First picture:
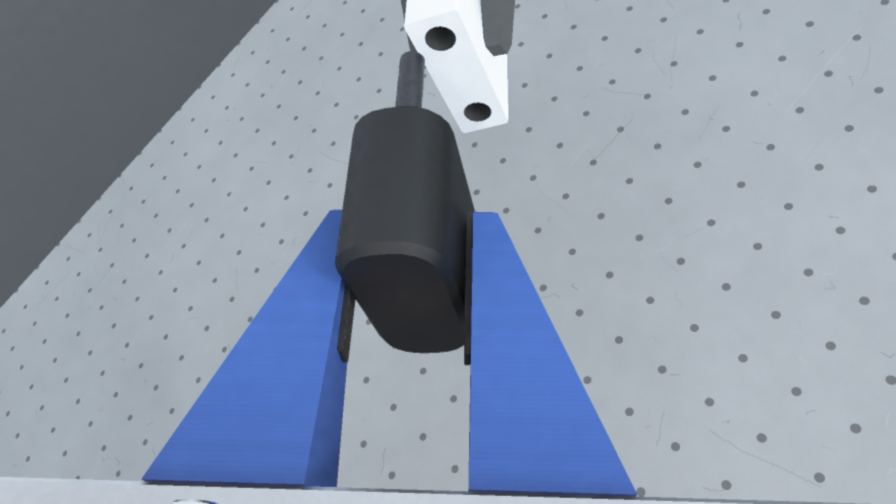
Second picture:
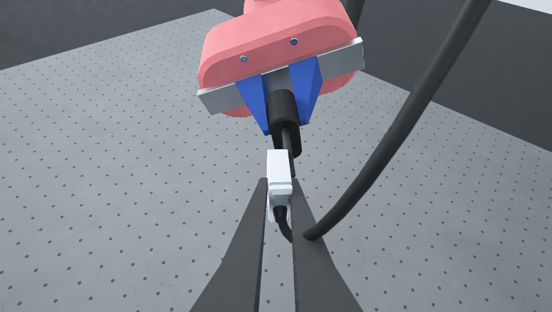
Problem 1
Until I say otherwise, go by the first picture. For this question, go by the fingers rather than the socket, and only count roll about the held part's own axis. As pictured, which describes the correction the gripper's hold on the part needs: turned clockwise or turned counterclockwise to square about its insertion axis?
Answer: It needs to be turned clockwise.
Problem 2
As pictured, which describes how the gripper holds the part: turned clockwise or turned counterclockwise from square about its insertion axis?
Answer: It's held turned counterclockwise from square.
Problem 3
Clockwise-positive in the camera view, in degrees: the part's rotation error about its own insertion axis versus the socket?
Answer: 11°
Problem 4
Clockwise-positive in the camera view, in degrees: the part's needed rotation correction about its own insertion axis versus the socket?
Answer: -11°
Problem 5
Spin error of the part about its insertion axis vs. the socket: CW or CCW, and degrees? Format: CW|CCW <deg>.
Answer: CW 11
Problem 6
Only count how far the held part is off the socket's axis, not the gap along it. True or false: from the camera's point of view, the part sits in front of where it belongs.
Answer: False
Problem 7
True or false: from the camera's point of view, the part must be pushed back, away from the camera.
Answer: False
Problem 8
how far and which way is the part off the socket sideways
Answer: 6.3 mm left
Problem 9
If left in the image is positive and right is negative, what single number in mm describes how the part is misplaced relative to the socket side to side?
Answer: +6.3 mm
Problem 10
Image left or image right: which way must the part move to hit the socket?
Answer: Image right
